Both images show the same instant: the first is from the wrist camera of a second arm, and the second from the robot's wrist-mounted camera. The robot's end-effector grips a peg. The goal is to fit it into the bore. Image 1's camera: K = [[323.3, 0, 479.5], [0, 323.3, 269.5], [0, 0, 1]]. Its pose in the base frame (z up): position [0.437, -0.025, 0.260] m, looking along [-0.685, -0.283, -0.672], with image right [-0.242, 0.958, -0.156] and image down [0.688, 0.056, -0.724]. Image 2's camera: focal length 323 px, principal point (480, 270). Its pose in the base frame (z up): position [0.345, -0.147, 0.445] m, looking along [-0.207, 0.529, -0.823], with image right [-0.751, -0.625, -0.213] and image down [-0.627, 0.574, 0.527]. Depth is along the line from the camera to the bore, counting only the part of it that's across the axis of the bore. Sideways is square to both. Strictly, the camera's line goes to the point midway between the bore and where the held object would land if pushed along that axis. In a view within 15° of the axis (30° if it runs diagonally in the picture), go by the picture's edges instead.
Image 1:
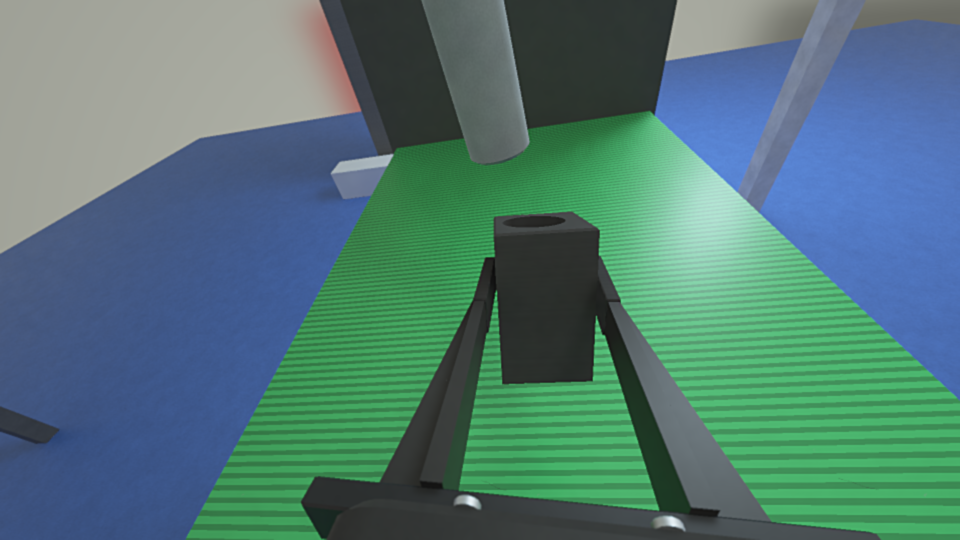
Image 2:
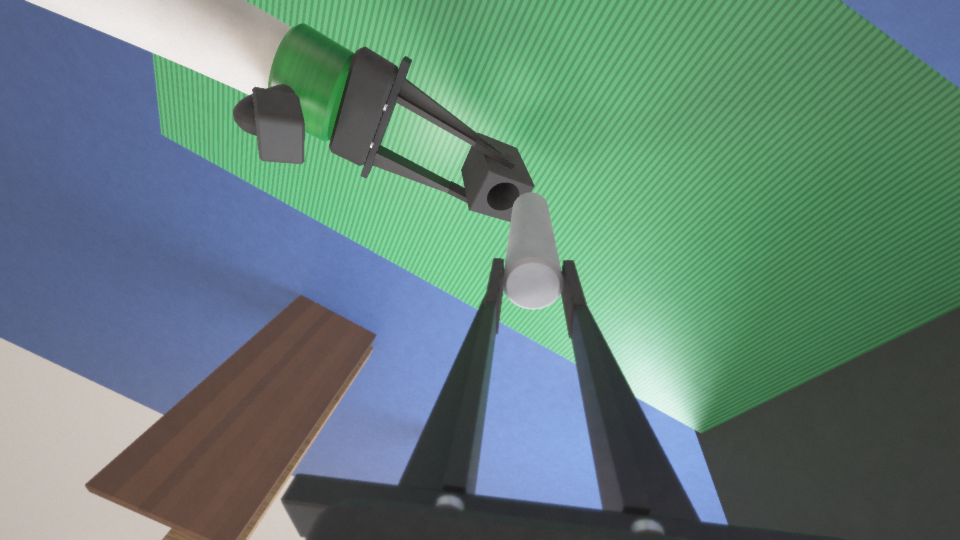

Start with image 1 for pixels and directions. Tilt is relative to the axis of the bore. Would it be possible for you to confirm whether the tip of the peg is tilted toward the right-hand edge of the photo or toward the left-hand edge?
It is tilted toward the right-hand edge.

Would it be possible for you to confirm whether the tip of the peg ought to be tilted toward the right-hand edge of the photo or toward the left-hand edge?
It ought to be tilted toward the left-hand edge.

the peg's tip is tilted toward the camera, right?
no

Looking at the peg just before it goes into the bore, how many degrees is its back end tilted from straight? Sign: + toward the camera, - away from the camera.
+22.9°

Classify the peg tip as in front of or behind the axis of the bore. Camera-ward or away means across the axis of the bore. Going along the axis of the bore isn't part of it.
Behind

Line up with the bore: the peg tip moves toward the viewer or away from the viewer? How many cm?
1.00 cm toward
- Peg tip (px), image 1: (500, 152)
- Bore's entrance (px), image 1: (533, 221)
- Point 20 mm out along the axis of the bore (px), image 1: (532, 177)
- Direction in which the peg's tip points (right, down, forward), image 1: [0.27, 0.73, 0.63]
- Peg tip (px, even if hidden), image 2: (530, 209)
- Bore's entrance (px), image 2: (503, 196)
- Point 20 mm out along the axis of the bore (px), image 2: (507, 210)
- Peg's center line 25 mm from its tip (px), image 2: (530, 218)
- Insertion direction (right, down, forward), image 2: [-0.14, -0.72, 0.68]
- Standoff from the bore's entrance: 3.18 cm
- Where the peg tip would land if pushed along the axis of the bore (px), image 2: (521, 187)
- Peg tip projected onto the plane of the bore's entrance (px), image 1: (503, 219)
